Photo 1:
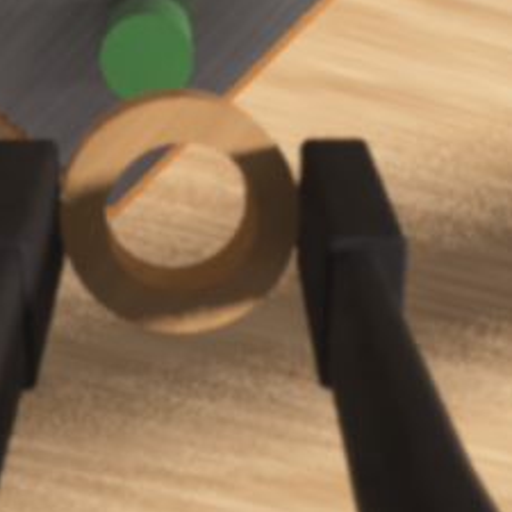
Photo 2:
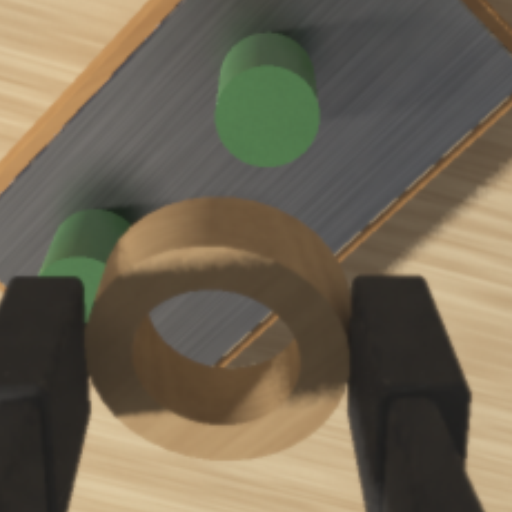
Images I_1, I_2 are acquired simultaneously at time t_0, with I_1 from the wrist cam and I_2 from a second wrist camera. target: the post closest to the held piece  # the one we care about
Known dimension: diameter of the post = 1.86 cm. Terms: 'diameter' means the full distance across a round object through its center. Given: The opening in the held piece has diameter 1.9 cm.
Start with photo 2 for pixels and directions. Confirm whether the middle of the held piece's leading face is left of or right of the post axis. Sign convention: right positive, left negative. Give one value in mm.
-5.0

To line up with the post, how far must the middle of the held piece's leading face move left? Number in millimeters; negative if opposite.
-5.0

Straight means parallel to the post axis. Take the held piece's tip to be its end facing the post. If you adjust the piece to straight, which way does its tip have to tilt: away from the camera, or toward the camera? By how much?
Away from the camera, 8.6 degrees

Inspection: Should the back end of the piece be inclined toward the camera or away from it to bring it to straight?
The back end should be inclined 8.6° toward the camera.
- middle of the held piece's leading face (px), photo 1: [175, 198]
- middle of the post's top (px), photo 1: [146, 59]
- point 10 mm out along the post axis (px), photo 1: [145, 72]
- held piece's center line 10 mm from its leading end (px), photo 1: [181, 215]
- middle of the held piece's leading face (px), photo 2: [225, 305]
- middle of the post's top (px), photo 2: [267, 117]
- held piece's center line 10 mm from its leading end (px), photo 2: [216, 355]
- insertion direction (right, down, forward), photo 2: [0.02, -0.44, 0.90]
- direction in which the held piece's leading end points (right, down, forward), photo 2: [0.08, -0.57, 0.82]
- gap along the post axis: 76.8 mm
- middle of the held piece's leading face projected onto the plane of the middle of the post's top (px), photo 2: [239, 115]
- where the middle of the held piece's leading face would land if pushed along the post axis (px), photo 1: [171, 61]

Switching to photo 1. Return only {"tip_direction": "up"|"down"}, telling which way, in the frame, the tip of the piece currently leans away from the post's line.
{"tip_direction": "down"}
